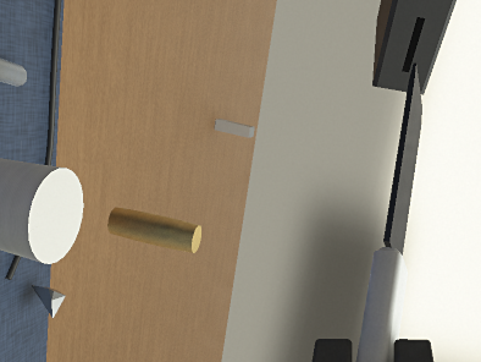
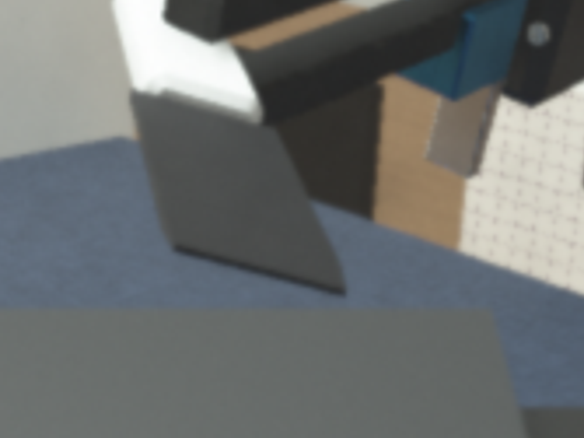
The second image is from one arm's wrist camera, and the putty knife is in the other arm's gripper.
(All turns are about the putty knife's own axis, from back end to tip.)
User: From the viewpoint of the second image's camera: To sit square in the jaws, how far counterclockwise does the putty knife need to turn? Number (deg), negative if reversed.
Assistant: 10

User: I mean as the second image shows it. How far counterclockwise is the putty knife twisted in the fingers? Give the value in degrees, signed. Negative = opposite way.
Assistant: -10

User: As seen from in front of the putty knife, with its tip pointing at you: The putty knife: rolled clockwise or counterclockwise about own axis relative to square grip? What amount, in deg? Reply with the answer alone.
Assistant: Clockwise, 10°
